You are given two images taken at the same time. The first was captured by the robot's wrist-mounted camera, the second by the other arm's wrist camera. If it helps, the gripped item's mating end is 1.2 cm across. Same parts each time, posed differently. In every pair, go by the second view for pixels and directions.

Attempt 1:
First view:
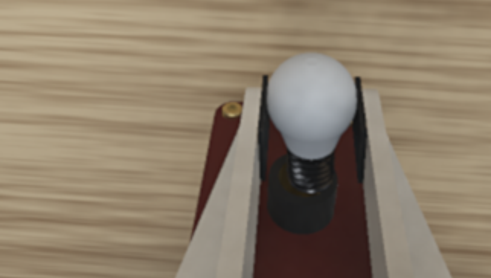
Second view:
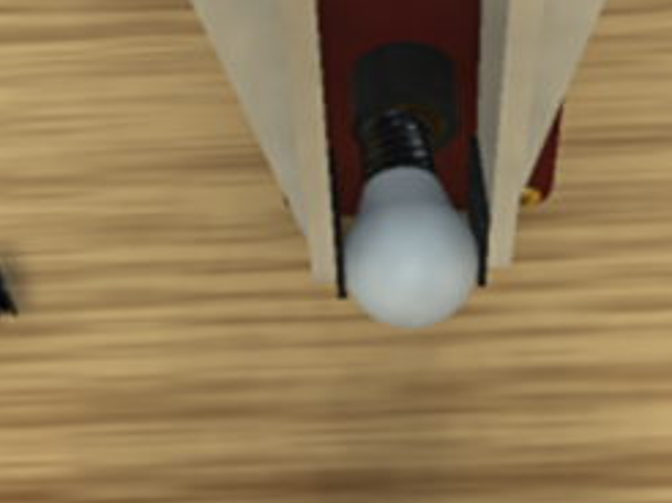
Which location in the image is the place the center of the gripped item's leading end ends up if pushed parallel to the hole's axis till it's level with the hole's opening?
(394, 127)

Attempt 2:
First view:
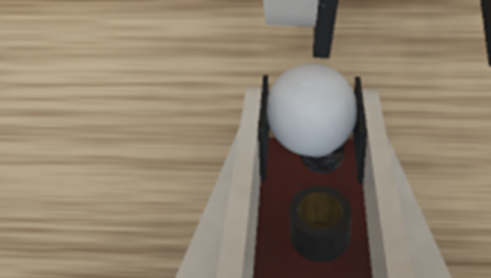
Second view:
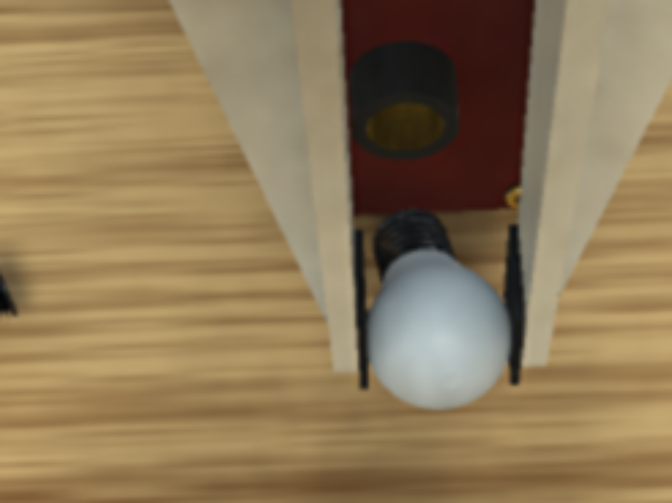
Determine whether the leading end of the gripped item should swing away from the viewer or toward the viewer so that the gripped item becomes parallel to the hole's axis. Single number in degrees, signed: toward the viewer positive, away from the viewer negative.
22.0
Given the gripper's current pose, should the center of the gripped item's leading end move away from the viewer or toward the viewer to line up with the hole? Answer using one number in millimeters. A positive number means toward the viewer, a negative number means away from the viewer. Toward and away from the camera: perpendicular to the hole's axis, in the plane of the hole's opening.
0.1
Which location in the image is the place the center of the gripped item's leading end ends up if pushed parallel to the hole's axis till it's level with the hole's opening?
(404, 127)

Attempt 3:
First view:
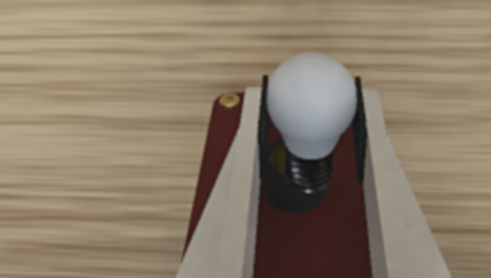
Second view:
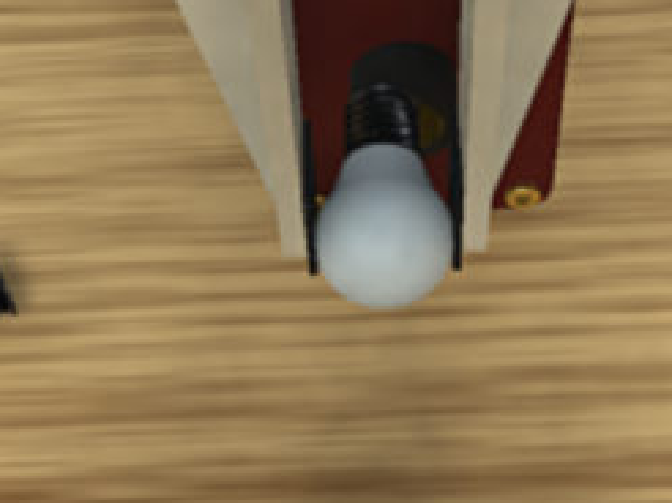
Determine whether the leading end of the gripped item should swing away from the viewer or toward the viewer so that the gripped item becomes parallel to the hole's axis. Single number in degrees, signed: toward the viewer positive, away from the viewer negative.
0.0
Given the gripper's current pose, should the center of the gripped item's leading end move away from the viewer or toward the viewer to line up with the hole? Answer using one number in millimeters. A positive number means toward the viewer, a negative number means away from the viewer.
-7.1
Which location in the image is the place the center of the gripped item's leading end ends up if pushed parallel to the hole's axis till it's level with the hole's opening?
(381, 100)
